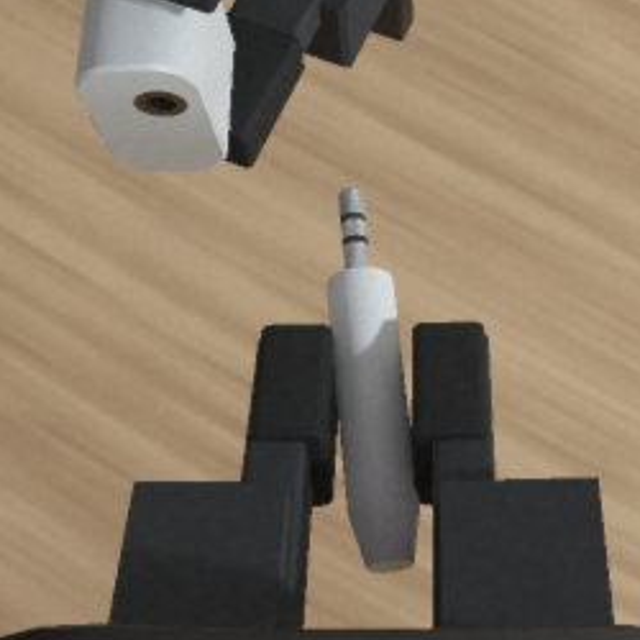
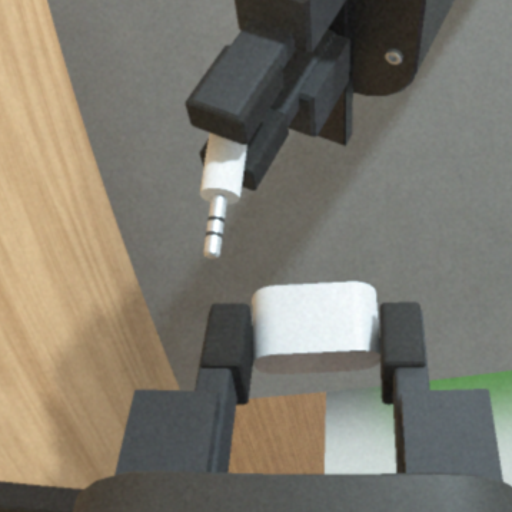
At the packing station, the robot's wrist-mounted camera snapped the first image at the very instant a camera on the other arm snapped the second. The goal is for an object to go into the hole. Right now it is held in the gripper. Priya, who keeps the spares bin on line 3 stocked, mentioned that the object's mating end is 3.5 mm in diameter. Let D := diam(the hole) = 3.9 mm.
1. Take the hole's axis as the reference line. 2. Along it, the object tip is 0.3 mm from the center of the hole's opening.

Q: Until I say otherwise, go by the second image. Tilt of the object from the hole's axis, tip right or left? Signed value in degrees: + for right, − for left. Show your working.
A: Tip at (211, 256)
20 mm back along its center line: (223, 171)
If it were straight, that would be at (214, 176)
The difference has a component of 10.0 px right
At about 4.45 px/mm, that's 10.0 / 4.45 = 2.2 mm
Its rear end leans asin(2.2 / 20) = 6° that way, so its tip points left
Final answer: -6
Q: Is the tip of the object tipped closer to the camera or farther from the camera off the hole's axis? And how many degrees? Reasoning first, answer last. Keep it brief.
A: Tip at (211, 256)
20 mm back along its center line: (223, 171)
If it were straight, that would be at (214, 176)
The difference has a component of 5.6 px closer to the camera
At about 2.44 px/mm, that's 5.6 / 2.44 = 2.3 mm
Its rear end leans asin(2.3 / 20) = 7° that way, so its tip points farther from the camera
Final answer: 7° farther
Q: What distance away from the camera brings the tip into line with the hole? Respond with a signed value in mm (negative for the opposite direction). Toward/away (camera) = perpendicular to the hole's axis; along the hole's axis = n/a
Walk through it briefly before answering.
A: The second image: tip at (211, 256), hole at (337, 291)
The first image: tip at (350, 192), hole at (160, 103)
Let g be the gap along the axis, d the offset away from the second image's camera, and s the offset to the right in the second image
s ≈ -28.1 mm
In the second image it looks 8.7 mm out along the axis: 0.92 g - 0.39 d - 0.03 s = 8.7
In the first image it looks 26.8 mm across the axis (right is positive): -0.95 d - 0.31 s = 26.8
Solving: g = 0.5 mm, d = -19.0 mm
Final answer: 19.0
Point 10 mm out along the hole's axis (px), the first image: (154, 179)
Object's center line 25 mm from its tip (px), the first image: (367, 359)
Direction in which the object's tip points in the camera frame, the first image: [-0.12, -0.85, 0.52]
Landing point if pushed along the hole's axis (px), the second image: (211, 258)
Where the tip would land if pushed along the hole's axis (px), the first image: (350, 189)
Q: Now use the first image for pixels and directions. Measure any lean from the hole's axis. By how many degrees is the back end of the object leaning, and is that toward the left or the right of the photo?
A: 5°, toward the right.
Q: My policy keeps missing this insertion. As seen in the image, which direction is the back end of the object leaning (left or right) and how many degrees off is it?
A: Right, 5 degrees
